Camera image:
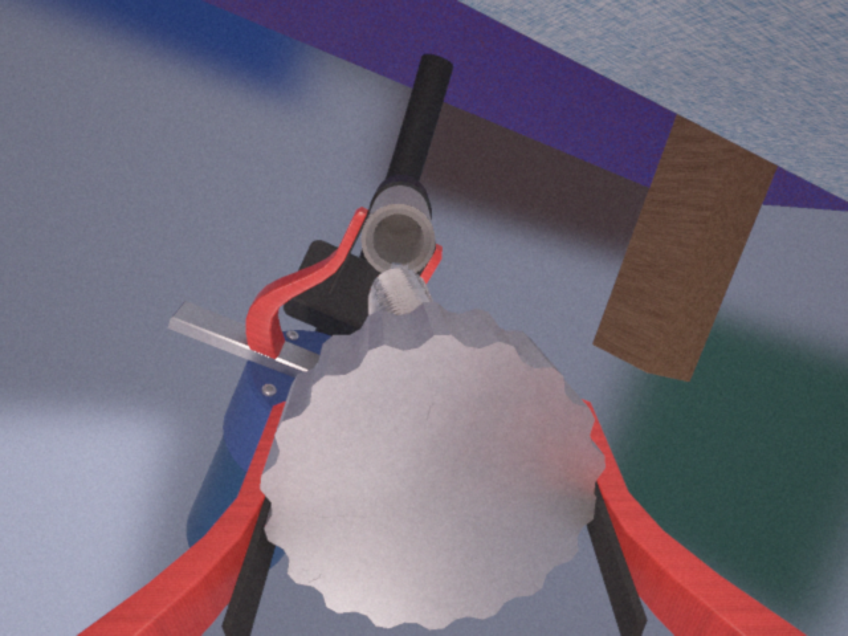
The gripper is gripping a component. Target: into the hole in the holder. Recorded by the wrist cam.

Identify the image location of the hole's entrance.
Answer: [398, 241]
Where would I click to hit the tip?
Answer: [398, 295]
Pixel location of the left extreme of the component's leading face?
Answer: [371, 296]
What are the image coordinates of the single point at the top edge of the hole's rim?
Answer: [397, 215]
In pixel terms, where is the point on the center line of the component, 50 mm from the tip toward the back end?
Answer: [414, 372]
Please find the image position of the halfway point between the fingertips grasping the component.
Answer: [432, 410]
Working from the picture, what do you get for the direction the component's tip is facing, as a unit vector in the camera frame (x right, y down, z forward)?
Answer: [-0.12, -0.30, 0.95]
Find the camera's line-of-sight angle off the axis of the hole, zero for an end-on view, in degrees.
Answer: 12°
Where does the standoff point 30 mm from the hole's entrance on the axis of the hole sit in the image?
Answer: [396, 265]
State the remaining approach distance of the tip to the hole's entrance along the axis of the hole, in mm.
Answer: Can't tell exactly when looking along the axis: about 15 to 32 mm. A look from the side would help.
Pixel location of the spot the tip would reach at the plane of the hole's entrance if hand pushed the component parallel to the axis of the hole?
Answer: [400, 268]
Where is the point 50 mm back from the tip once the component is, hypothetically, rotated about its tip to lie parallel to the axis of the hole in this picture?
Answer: [394, 384]
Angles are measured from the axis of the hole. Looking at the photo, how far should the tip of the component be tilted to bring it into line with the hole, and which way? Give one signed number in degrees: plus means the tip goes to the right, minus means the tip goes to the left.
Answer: 4°
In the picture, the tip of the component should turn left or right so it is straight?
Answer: right
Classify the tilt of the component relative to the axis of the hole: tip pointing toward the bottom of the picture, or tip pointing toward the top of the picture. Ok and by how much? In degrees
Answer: down, 2°
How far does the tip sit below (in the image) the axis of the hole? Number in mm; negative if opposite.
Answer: 8.8
